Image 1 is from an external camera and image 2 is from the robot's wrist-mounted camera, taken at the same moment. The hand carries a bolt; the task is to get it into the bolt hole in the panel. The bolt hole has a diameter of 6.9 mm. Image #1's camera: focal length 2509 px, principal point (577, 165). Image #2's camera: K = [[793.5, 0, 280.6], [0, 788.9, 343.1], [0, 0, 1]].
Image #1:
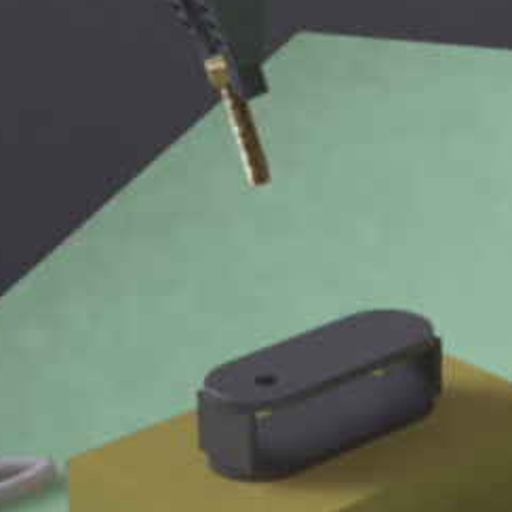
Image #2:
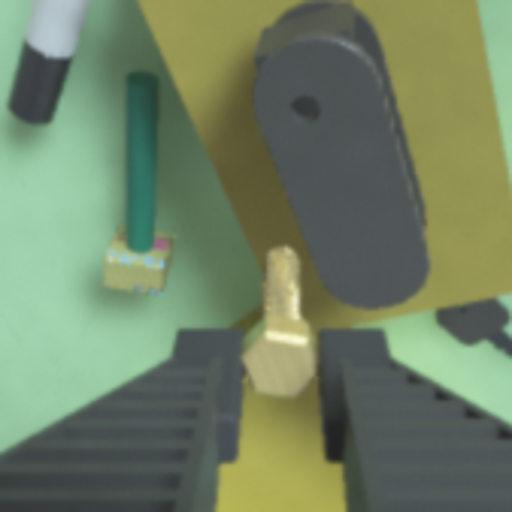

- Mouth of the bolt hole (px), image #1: (266, 380)
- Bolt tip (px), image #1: (261, 181)
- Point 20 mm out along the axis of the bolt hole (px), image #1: (265, 313)
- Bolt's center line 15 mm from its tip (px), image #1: (245, 130)
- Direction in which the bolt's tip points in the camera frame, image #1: [0.23, 0.90, 0.37]
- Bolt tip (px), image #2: (281, 263)
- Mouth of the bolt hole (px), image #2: (305, 110)
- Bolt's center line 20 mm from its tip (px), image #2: (280, 314)
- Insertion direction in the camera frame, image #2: [0.09, -0.67, 0.74]
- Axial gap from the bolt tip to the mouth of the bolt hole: 58.1 mm
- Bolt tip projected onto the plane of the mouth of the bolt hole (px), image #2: (305, 110)
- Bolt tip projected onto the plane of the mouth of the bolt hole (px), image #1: (267, 380)
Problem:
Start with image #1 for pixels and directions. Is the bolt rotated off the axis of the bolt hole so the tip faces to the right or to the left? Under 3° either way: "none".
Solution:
Right
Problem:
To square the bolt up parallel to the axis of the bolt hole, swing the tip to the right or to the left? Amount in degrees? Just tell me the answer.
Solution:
14.7° left
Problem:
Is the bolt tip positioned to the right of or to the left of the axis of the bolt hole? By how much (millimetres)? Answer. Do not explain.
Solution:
0.0 mm
